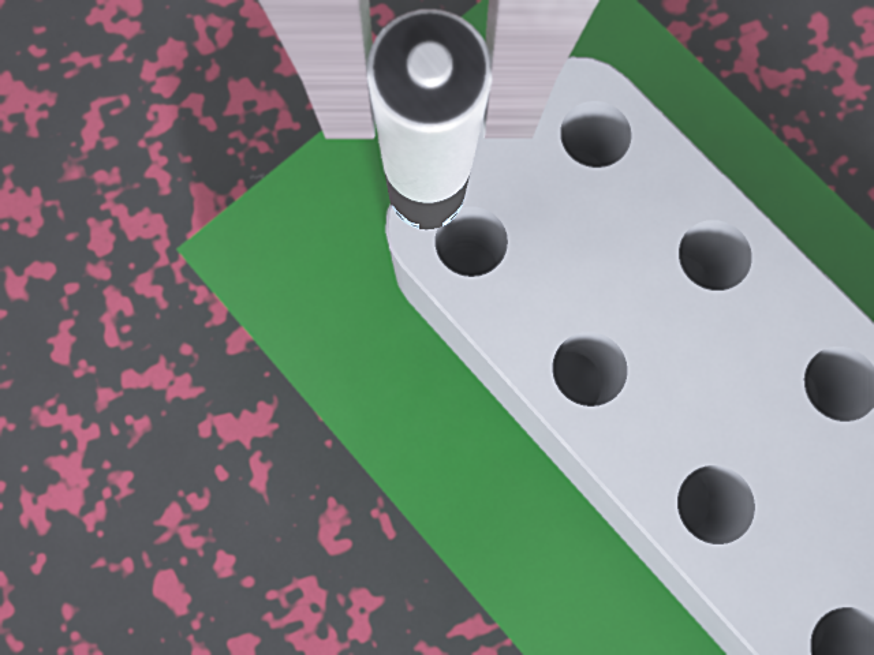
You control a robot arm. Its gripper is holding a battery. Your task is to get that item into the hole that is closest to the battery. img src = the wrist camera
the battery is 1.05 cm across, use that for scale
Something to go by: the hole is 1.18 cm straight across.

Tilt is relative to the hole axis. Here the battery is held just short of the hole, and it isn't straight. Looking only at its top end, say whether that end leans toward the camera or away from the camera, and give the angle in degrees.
Toward the camera, 7°
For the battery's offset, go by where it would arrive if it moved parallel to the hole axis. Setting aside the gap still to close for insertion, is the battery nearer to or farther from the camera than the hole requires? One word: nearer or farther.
farther
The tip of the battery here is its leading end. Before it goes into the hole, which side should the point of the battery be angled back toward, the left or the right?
It should be angled back toward the right.
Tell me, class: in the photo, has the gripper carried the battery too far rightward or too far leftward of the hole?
It has carried it too far leftward.
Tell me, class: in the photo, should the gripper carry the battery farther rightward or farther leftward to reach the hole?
It should carry it farther rightward.
